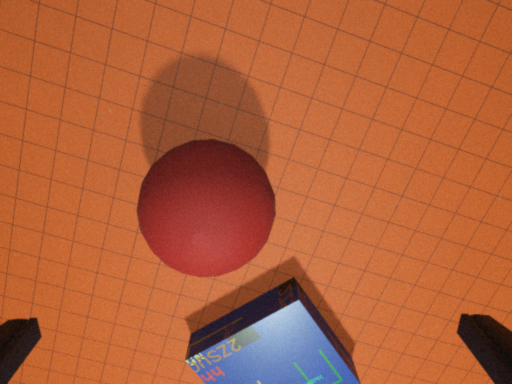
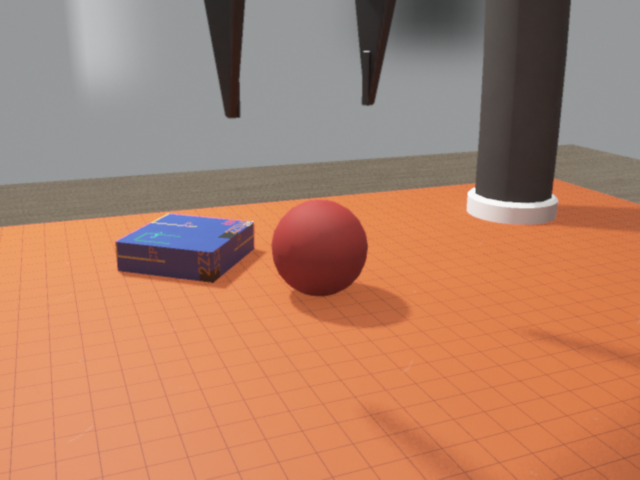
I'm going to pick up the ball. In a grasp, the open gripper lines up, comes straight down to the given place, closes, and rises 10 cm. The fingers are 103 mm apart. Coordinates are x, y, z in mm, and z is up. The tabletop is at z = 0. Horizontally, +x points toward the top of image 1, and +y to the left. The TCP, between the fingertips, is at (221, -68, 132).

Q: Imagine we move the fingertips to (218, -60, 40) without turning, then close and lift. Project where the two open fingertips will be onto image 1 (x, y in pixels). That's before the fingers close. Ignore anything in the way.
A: (125, 198) and (339, 197)

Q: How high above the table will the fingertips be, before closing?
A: 40 mm

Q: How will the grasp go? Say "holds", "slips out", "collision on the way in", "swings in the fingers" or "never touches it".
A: holds

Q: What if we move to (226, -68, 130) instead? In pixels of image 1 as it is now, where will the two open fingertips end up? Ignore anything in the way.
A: (40, 302) and (457, 299)

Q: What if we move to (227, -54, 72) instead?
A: (82, 208) and (344, 206)

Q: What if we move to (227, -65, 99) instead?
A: (82, 240) and (400, 238)
